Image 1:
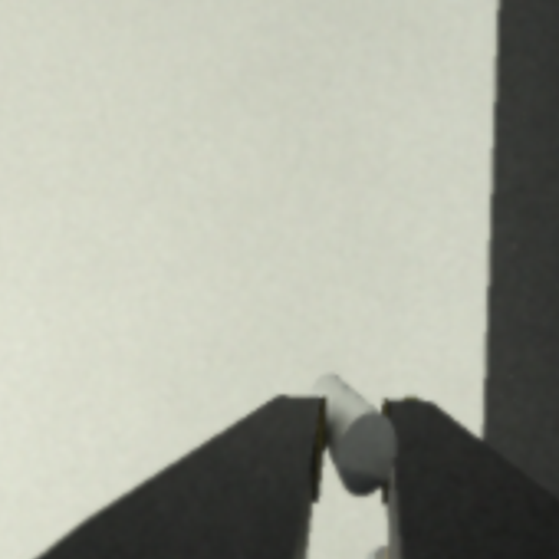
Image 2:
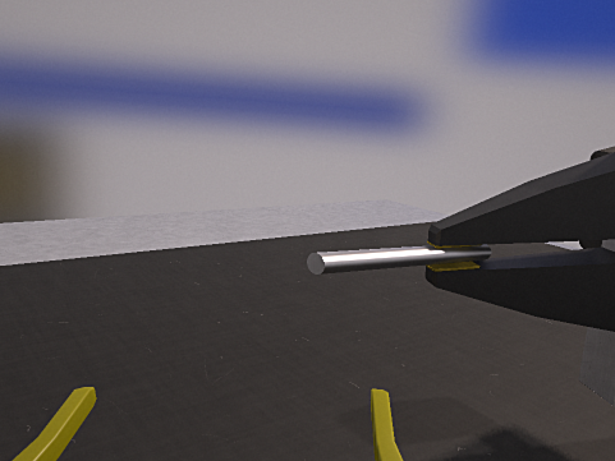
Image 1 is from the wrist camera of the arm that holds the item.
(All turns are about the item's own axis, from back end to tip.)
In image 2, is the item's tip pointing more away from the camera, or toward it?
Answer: Toward
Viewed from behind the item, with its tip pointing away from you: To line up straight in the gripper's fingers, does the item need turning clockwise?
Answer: No
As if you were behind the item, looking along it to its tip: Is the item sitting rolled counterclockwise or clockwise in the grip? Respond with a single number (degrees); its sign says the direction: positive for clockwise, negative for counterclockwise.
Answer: 10
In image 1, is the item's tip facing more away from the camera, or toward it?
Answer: Away
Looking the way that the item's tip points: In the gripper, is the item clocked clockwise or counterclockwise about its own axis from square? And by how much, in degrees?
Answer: Clockwise, 10 deg
